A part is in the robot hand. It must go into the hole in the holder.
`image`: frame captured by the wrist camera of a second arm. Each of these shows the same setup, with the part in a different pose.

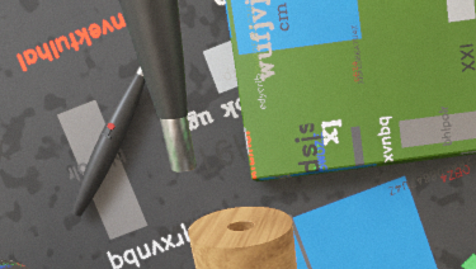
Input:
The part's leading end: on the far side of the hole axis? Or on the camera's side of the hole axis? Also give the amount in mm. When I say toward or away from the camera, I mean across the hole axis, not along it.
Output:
camera's side, 1.7 mm
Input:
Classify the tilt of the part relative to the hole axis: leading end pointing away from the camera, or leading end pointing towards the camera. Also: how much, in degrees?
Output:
0.0°
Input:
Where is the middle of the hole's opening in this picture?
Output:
x=241, y=225

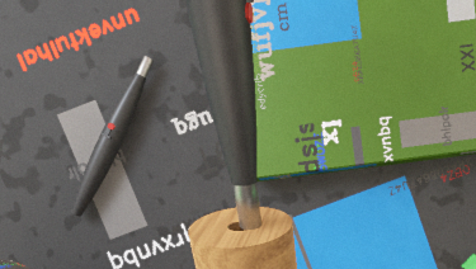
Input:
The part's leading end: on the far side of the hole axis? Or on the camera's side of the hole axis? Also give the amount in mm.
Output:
camera's side, 0.9 mm
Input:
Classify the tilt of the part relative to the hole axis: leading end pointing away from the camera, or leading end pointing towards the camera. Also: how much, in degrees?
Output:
towards, 0.1°
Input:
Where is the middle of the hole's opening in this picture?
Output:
x=241, y=225

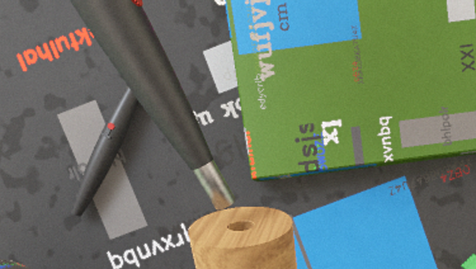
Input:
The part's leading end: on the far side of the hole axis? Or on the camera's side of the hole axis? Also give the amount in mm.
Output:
far side, 3.1 mm
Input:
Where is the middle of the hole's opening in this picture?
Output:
x=241, y=225

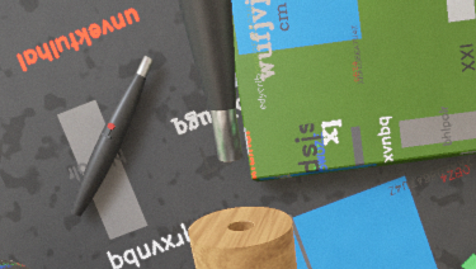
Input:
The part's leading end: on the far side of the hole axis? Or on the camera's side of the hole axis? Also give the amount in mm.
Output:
0.0 mm
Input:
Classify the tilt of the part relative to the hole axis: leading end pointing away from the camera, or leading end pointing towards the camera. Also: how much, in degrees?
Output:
0.0°
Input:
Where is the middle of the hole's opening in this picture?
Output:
x=241, y=225

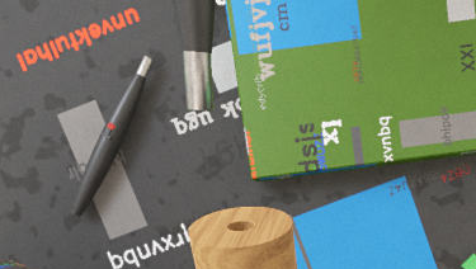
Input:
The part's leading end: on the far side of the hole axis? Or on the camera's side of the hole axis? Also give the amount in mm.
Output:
camera's side, 1.1 mm
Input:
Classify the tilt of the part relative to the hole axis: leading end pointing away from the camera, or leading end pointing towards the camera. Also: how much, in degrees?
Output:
towards, 8.0°
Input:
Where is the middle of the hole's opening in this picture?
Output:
x=241, y=225

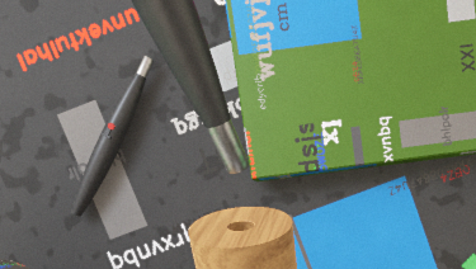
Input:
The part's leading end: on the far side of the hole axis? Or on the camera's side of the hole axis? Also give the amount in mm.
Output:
camera's side, 0.5 mm
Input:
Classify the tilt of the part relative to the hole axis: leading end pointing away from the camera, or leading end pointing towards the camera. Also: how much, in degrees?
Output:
away, 2.5°
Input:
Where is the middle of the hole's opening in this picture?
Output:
x=241, y=225

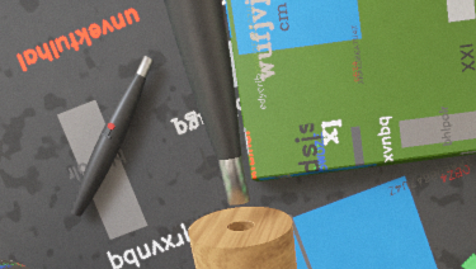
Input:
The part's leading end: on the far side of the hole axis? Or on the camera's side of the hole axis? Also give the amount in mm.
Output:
far side, 3.0 mm
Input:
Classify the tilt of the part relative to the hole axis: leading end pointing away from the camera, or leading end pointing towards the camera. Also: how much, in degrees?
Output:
towards, 5.5°
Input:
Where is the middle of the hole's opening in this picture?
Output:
x=241, y=225

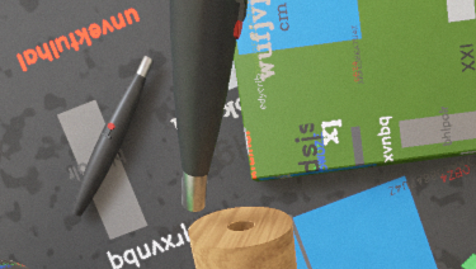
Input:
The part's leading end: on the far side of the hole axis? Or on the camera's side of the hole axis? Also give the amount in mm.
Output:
far side, 3.1 mm
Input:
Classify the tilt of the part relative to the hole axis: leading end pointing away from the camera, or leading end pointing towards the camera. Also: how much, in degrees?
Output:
away, 24.1°
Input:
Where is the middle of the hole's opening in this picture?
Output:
x=241, y=225
